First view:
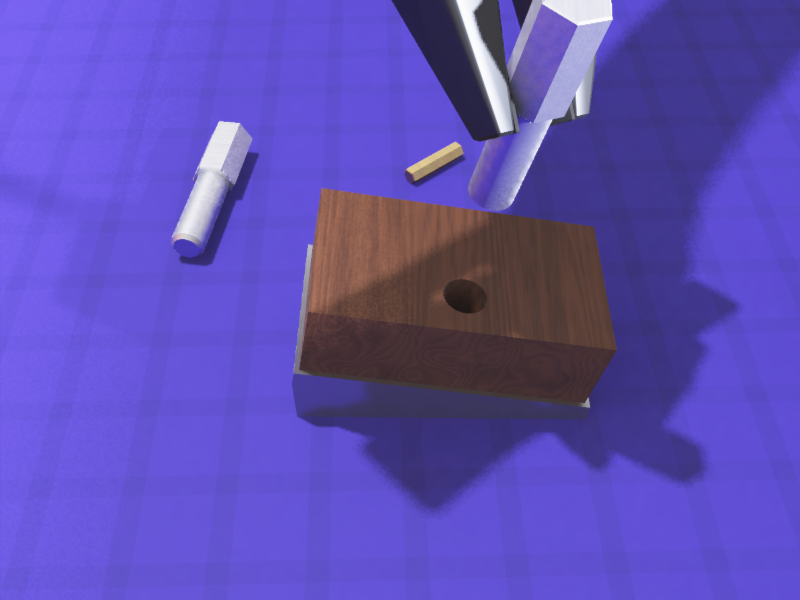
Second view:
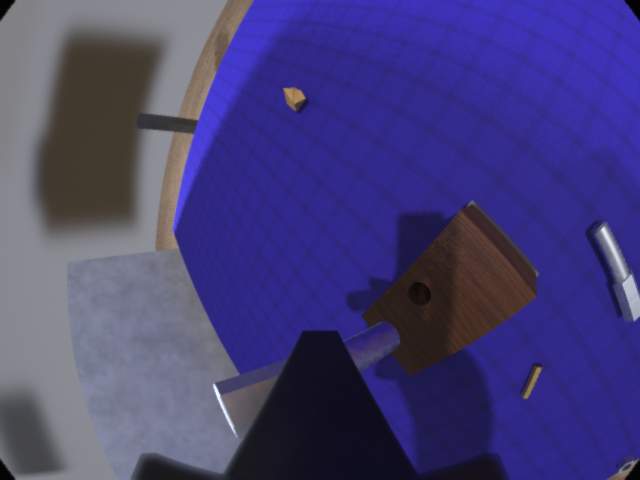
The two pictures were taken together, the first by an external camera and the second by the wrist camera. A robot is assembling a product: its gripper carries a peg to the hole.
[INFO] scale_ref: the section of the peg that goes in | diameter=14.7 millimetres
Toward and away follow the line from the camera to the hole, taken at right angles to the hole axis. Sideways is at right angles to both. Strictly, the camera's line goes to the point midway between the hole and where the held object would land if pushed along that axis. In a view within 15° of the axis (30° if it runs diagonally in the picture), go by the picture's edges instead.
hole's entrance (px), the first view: [465, 296]
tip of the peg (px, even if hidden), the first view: [489, 195]
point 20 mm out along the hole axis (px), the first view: [479, 256]
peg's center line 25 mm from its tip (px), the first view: [513, 140]
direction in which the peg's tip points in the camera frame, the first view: [-0.19, 0.53, 0.83]
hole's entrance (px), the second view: [419, 294]
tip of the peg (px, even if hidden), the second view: [389, 334]
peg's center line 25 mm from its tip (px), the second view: [349, 358]
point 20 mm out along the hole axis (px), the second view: [403, 308]
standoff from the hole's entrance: 42.1 mm
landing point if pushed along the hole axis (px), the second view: [427, 298]
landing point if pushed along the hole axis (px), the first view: [458, 284]

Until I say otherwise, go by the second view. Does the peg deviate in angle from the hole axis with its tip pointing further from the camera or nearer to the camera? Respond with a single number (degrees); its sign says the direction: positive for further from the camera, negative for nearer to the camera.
-1

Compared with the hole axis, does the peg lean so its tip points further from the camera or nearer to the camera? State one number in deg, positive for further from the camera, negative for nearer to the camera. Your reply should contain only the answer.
-1

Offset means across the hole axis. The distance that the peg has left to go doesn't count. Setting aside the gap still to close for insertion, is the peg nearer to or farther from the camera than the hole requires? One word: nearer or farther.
nearer

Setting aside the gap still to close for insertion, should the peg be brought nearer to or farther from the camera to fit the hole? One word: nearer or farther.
farther

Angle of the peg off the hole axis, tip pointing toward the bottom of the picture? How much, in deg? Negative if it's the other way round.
8

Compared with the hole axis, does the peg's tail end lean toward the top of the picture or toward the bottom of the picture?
up

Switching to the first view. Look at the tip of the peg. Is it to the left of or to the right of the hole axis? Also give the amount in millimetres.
left, 3.5 mm

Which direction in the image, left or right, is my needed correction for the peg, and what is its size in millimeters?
Right, 3.5 mm

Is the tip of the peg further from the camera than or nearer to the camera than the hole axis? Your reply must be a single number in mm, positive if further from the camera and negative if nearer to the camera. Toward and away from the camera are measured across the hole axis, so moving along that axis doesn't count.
4.2

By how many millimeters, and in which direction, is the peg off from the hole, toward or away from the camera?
4.2 mm away from the camera
